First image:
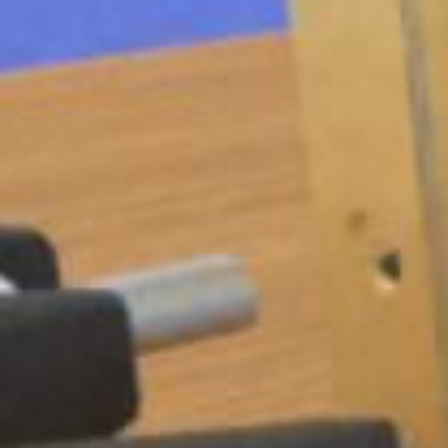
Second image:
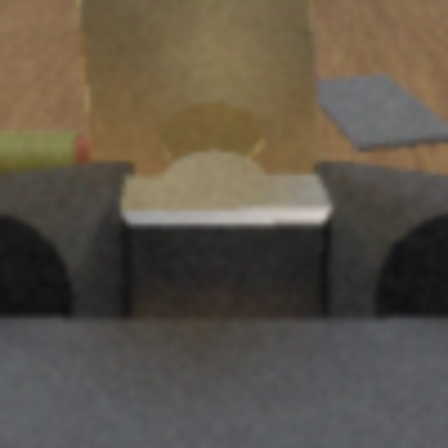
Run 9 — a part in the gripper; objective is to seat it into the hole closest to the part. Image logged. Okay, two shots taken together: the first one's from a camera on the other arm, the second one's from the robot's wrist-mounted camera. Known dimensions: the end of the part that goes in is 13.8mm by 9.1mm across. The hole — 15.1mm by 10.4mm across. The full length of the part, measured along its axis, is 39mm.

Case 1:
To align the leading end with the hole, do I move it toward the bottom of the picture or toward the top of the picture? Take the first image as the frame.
Up
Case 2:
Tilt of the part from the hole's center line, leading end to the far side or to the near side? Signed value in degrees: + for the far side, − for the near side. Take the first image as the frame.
3
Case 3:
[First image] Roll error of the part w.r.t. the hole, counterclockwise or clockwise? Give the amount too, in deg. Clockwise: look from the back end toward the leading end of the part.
Clockwise, 3°
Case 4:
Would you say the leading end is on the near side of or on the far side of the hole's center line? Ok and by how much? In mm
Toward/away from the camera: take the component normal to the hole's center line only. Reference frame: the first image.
Near side, 0.2 mm
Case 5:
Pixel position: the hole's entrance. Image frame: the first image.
[373, 249]
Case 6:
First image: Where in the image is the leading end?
[233, 292]
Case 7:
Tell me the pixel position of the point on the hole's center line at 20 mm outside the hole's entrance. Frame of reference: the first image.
[219, 287]
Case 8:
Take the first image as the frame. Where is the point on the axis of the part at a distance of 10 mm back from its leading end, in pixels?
[152, 310]
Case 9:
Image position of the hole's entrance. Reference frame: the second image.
[211, 137]
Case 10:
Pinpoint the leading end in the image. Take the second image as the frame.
[214, 185]
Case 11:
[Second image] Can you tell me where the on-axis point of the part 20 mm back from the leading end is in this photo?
[219, 238]
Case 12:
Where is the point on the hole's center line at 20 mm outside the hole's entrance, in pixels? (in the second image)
[209, 182]
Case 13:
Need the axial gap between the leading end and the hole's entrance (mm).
18.6 mm
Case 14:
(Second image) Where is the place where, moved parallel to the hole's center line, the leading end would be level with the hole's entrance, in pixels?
[215, 143]
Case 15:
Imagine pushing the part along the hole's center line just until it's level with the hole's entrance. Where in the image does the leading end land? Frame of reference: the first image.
[375, 256]
